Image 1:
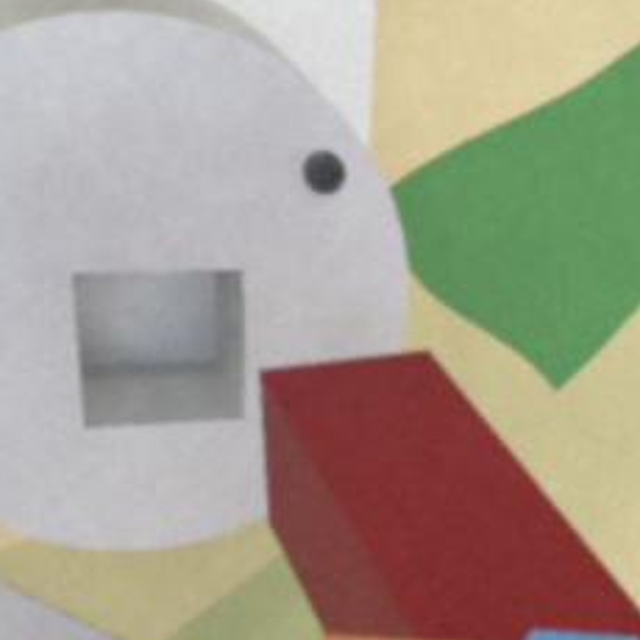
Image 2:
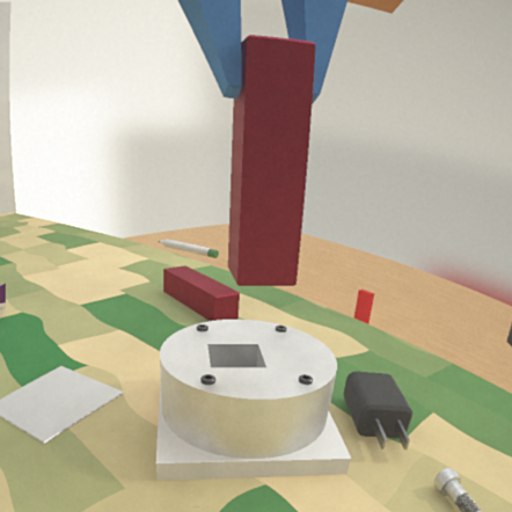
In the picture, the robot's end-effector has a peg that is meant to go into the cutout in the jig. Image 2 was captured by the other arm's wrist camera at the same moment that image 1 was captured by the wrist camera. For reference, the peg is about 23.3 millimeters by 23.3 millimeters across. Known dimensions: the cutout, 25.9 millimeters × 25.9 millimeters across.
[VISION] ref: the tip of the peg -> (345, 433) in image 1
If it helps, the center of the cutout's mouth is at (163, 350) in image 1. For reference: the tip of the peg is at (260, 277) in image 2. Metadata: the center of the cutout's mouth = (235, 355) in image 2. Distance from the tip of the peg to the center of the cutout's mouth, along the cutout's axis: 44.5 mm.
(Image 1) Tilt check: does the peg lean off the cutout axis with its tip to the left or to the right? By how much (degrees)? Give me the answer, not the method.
1.3° left
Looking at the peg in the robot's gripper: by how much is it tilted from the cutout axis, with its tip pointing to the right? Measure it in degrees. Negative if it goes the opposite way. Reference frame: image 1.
-1.3
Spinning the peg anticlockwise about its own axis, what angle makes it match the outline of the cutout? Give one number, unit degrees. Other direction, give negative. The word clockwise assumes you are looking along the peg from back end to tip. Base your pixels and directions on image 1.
-3.4
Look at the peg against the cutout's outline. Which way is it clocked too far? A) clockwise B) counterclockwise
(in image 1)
B
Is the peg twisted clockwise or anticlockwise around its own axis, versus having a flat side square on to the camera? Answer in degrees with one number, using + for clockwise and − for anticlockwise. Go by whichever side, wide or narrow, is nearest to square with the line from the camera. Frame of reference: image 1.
27.7
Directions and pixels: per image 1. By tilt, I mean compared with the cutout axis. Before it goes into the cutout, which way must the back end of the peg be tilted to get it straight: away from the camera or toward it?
The back end must be tilted 1.6° toward the camera.
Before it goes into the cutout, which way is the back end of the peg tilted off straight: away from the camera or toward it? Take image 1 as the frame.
The back end is tilted 1.6° away from the camera.
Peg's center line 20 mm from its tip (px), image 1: (390, 505)
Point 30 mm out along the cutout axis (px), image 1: (197, 433)
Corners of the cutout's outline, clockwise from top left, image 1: (71, 273), (243, 269), (245, 419), (84, 429)
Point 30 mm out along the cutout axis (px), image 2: (239, 296)
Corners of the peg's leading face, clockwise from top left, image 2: (230, 269), (279, 269), (292, 286), (239, 286)
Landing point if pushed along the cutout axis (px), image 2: (252, 372)
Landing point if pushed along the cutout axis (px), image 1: (273, 312)
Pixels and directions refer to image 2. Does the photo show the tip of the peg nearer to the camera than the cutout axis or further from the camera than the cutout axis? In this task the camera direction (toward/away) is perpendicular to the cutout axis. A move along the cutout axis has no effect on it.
Nearer
